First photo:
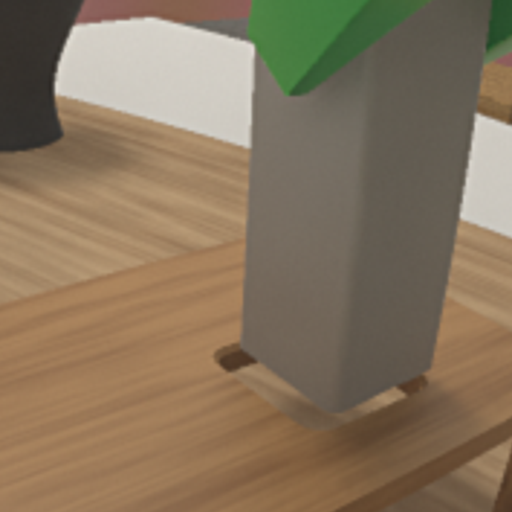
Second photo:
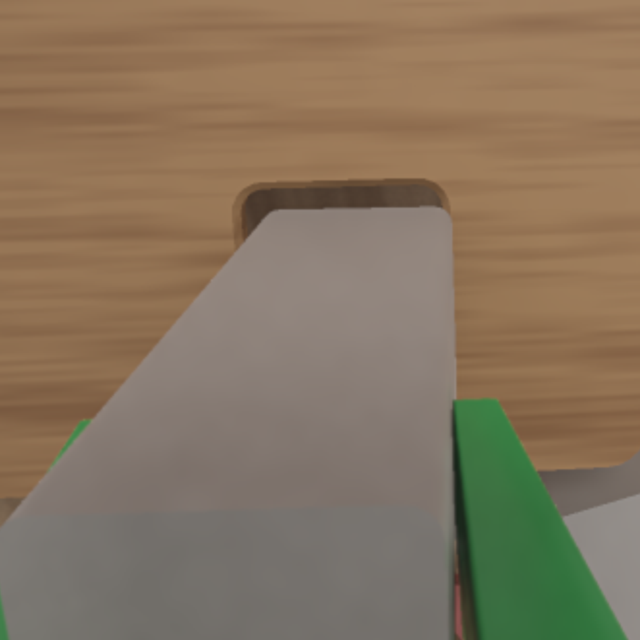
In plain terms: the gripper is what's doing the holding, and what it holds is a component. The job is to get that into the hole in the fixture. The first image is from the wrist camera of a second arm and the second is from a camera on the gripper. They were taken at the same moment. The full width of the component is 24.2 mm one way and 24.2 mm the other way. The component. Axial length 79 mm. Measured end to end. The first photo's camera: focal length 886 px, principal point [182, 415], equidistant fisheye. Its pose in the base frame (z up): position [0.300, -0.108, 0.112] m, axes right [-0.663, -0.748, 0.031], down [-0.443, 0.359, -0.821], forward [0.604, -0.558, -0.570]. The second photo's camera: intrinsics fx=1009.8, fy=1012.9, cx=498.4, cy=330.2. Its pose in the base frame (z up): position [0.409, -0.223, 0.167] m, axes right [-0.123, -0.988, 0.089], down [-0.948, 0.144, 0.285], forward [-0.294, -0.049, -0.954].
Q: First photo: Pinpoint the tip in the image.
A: [336, 354]
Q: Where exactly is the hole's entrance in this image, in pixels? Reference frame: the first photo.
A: [320, 367]
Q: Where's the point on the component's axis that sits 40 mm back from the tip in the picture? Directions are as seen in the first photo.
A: [362, 125]
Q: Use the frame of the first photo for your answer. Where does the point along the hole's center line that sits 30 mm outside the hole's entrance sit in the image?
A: [341, 199]
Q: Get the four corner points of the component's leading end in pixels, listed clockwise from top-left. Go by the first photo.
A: [234, 343], [338, 303], [437, 366], [332, 417]
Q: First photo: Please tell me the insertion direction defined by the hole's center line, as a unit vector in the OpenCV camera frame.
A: [-0.03, 0.82, 0.57]
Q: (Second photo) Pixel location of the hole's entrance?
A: [346, 286]
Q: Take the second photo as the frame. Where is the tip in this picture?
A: [362, 299]
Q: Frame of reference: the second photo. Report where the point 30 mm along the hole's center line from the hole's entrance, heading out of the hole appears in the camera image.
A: [330, 356]
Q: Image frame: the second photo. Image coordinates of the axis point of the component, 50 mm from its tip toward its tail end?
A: [309, 469]
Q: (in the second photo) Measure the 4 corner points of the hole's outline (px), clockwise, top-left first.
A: [237, 190], [442, 184], [448, 375], [254, 384]
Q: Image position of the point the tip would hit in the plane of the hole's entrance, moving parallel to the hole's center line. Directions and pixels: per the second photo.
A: [362, 294]
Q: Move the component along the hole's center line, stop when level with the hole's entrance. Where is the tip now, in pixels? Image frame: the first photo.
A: [334, 367]
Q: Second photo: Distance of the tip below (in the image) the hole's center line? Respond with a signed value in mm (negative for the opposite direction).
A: 1.2
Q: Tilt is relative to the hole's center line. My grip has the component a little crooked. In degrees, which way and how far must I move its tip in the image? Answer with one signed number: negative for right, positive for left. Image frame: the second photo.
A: 2.8°
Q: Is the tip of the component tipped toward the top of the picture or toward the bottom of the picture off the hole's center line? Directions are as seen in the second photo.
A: Up
